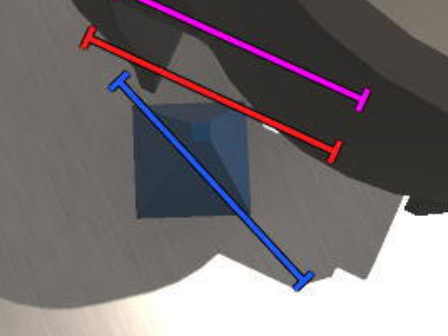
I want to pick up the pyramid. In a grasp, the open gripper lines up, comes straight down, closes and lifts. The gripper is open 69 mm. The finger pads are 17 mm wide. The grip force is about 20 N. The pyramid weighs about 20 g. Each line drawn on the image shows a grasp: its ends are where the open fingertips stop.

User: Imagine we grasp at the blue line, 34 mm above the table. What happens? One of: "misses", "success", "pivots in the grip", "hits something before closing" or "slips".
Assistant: success
